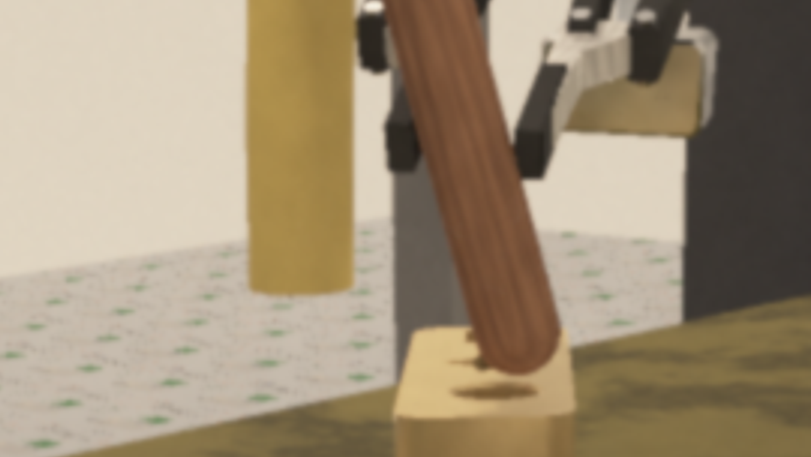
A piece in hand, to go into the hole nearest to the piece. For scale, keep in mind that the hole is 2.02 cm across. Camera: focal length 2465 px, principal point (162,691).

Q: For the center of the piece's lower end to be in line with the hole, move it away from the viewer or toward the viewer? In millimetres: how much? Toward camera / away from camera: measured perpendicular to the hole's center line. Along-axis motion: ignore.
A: Can't tell exactly from this view: somewhere between 2 mm toward and 14 mm away. I'd look again from closer, or from another side.
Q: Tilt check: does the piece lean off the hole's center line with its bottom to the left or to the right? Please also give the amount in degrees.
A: right, 15°
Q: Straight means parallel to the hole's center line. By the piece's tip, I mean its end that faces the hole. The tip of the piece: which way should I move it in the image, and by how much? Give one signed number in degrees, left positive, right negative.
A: 15°
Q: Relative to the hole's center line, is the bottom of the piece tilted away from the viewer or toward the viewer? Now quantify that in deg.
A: toward, 4°
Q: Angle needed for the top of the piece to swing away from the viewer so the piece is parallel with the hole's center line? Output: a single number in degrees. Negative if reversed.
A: -4
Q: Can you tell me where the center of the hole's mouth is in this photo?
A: (496,390)
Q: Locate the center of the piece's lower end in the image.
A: (529,373)
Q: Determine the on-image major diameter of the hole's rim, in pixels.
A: 86 px
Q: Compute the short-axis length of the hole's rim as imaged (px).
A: 16 px
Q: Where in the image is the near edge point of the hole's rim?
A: (496,398)
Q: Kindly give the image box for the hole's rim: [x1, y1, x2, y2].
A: [453, 382, 539, 398]
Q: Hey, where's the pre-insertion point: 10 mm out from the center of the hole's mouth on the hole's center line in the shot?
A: (496,348)
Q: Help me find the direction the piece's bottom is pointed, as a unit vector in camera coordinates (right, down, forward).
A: [0.29, 0.94, 0.19]
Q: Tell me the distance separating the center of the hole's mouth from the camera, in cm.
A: 59.0 cm
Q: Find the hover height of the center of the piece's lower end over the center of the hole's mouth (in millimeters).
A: 6 mm
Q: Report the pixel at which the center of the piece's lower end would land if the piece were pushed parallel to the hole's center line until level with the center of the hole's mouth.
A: (529,397)
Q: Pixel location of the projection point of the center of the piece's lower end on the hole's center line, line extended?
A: (496,367)
